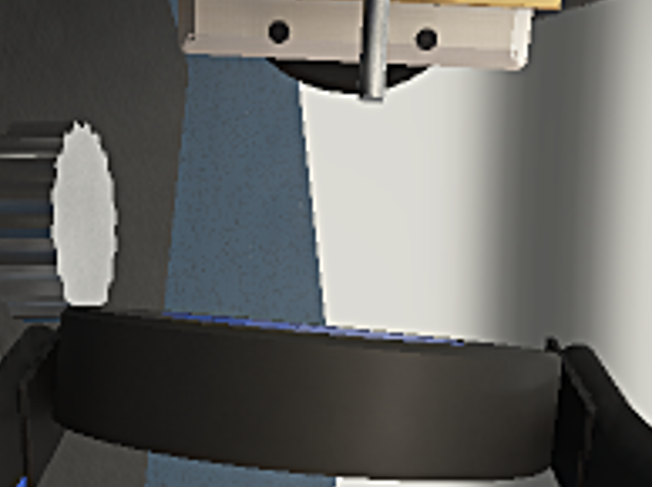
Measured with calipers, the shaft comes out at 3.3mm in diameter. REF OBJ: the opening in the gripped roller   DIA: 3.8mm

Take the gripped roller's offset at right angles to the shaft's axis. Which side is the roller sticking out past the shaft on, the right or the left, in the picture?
left
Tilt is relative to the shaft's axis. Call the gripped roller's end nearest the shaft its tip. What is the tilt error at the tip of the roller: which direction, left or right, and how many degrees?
Right, 2.2°
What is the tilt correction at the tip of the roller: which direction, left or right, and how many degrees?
Left, 2.2°
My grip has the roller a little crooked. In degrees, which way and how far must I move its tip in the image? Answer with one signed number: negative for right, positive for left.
2.2°
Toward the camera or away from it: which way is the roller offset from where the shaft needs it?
Toward
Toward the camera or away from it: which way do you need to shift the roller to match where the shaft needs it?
Away
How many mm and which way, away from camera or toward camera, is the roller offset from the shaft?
8.7 mm toward the camera.
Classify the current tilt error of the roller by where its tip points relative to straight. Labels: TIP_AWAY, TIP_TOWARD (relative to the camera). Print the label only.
TIP_TOWARD
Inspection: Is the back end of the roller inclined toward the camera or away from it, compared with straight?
The back end is inclined 2.7° away from the camera.
